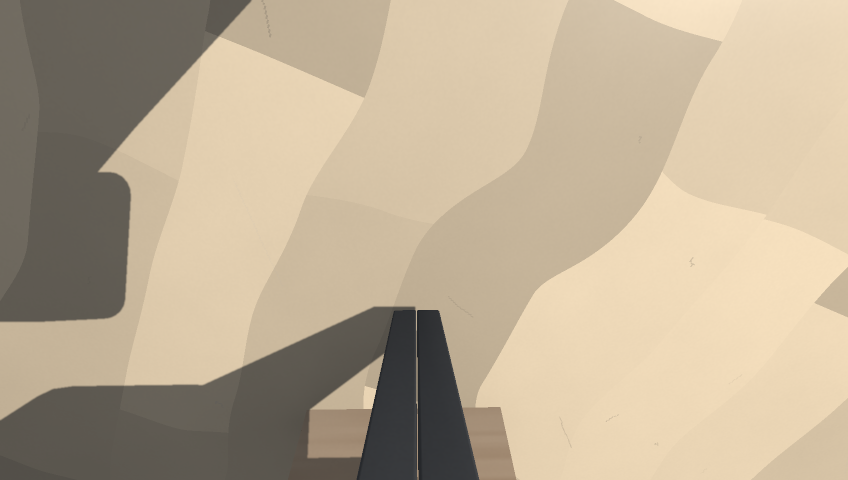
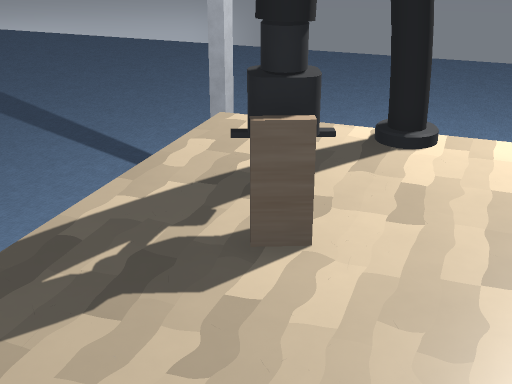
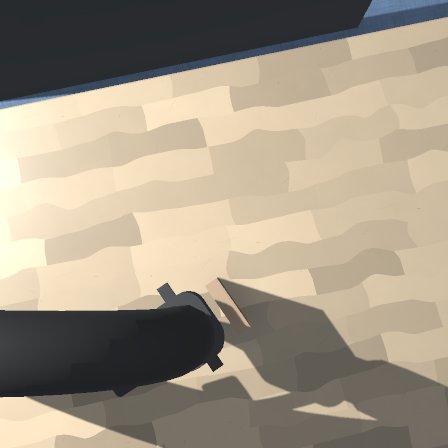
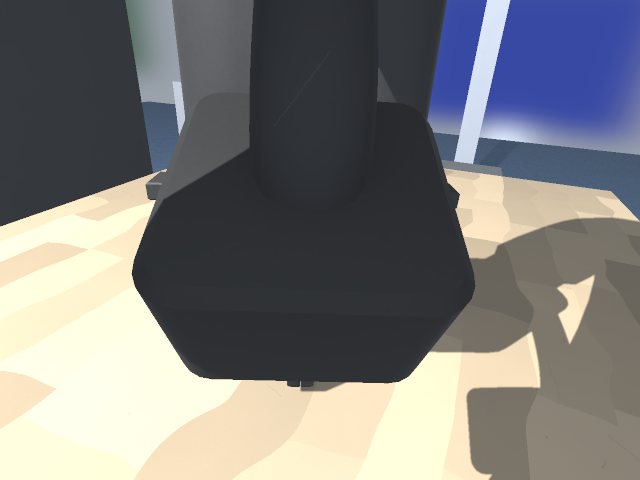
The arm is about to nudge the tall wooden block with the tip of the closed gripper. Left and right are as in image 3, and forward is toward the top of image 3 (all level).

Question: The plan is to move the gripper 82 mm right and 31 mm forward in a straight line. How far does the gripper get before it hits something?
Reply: About 10 mm
